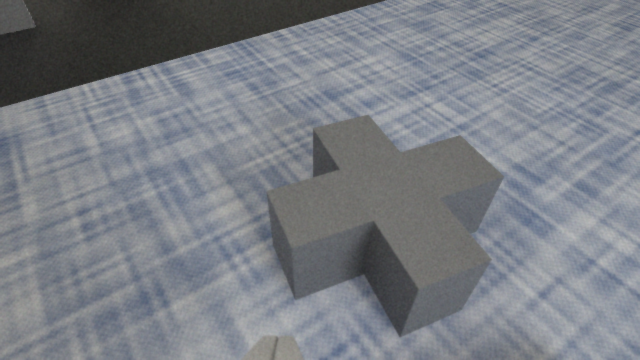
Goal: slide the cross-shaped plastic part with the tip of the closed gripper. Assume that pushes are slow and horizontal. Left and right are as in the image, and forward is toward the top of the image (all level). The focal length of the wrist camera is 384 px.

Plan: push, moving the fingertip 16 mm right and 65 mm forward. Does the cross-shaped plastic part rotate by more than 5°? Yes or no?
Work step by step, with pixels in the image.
The push goes from [278, 341] to [330, 179].
In the image, it goes mostly up.
The center of mass is at [382, 213]. Projected to the push's height, it's at [384, 202].
The push's line passes left of the center of mass.
Pushing up, left of the center of mass, turns it clockwise.
Answer: Yes

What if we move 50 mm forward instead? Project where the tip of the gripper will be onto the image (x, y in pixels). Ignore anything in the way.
[288, 208]

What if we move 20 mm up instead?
[273, 307]

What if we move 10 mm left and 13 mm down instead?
[248, 358]
